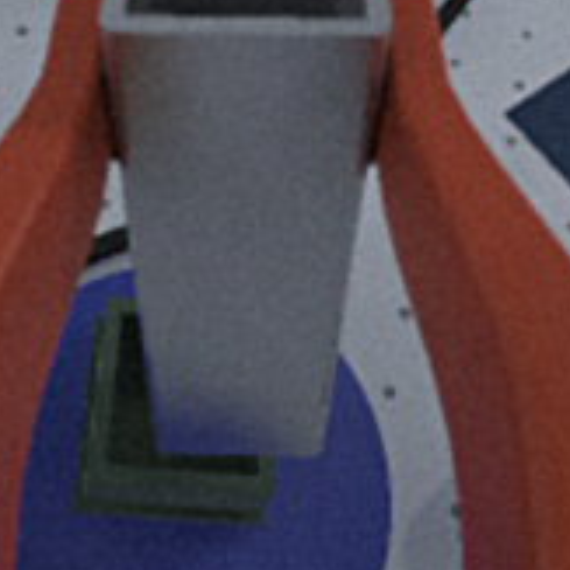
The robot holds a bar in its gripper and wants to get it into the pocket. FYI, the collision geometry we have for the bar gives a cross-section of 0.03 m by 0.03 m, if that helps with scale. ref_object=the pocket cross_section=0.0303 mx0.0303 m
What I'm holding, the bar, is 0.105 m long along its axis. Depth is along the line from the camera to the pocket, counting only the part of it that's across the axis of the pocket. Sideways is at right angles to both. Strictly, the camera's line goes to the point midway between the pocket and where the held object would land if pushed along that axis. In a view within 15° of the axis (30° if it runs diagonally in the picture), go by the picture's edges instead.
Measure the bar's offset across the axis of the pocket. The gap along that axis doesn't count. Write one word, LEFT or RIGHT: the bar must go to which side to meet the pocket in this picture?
LEFT
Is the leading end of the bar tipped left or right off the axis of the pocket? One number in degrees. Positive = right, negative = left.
14
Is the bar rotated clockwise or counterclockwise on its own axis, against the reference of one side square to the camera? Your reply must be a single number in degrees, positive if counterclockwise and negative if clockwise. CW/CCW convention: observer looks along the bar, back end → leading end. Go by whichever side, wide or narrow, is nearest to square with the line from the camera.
0
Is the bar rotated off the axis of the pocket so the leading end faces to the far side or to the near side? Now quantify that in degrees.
Near side, 5 degrees
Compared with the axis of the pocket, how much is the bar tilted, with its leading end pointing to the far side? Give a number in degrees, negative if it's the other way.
-5
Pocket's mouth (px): (187, 391)
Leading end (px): (240, 374)
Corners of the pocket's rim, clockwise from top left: (121, 311), (261, 324), (258, 475), (105, 464)
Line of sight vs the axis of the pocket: 16 degrees
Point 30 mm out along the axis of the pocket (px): (208, 348)
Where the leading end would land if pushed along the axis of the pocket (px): (222, 401)
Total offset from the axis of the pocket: 8 mm
